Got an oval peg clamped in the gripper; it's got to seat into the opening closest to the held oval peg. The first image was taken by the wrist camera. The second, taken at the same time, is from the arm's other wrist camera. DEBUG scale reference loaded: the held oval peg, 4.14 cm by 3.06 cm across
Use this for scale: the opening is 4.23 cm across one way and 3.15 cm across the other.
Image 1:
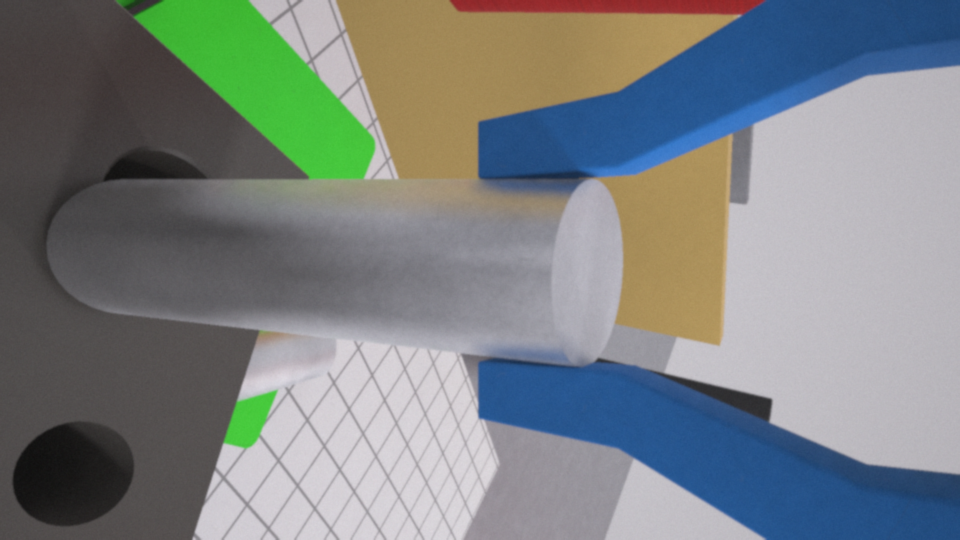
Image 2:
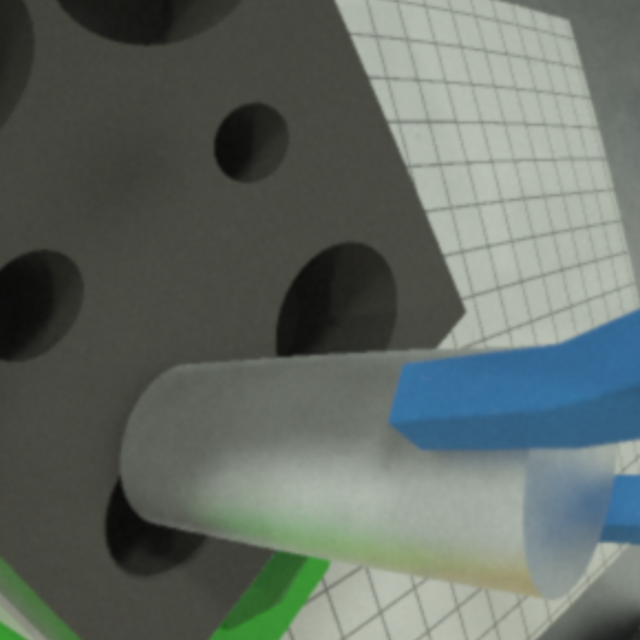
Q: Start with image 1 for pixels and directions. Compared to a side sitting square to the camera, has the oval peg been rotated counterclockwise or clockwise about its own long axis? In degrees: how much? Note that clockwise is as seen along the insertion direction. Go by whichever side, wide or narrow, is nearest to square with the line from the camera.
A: counterclockwise, 1.2 degrees

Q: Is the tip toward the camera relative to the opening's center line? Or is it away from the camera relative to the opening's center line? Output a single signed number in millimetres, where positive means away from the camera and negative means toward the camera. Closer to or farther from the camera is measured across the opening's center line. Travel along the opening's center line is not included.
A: -13.8

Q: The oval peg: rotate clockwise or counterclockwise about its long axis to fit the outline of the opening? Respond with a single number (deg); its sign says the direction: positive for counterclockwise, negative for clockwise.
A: -23.4

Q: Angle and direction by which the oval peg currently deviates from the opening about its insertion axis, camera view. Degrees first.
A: 23.4° counterclockwise

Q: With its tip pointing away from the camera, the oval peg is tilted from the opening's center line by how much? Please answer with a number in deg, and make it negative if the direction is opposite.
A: 1.2

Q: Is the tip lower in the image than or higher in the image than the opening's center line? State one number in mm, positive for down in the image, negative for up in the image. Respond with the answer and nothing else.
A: 6.4

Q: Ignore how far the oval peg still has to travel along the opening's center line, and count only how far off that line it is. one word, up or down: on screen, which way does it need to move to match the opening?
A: up

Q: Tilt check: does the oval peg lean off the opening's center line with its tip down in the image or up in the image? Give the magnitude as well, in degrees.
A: up, 0.5 degrees
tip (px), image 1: [135, 247]
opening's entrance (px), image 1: [176, 221]
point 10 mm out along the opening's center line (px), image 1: [206, 222]
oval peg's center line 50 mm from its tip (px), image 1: [310, 257]
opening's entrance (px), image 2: [171, 502]
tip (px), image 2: [176, 443]
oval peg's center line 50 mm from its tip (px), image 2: [313, 452]
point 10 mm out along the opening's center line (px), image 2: [193, 507]
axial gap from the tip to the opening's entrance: 2.3 mm
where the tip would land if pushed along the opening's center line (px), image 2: [171, 442]
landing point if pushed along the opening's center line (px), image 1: [127, 246]
